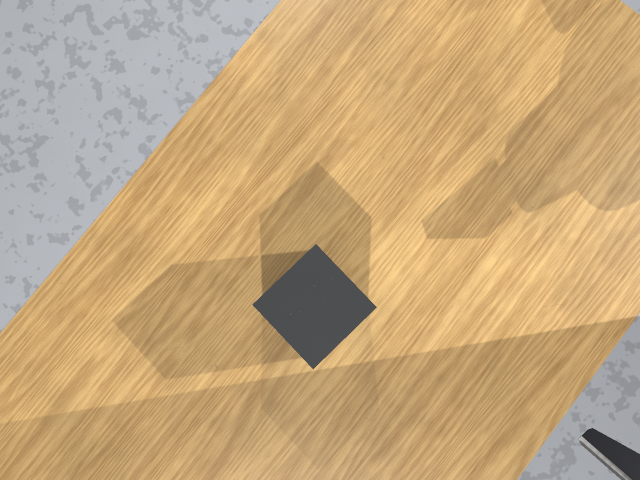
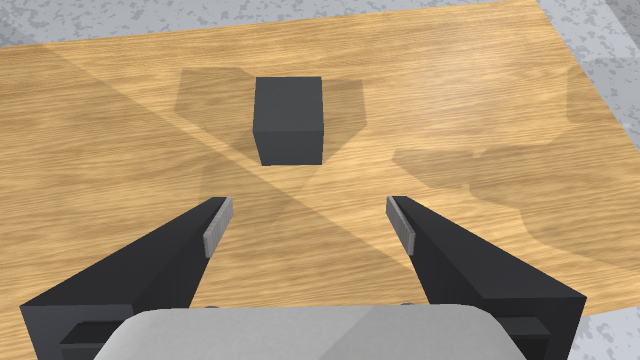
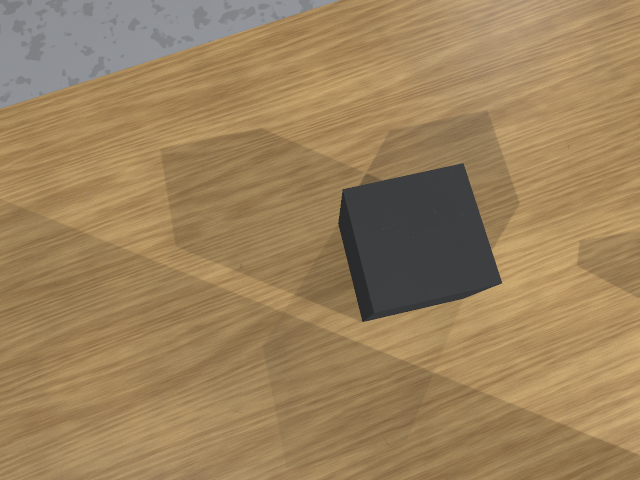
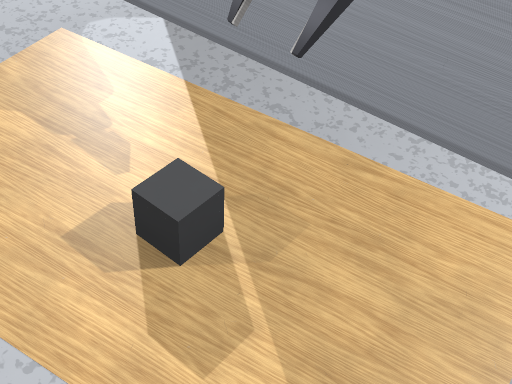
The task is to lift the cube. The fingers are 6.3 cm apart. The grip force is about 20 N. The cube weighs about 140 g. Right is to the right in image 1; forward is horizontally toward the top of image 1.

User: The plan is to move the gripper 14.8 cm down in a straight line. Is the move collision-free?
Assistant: No.
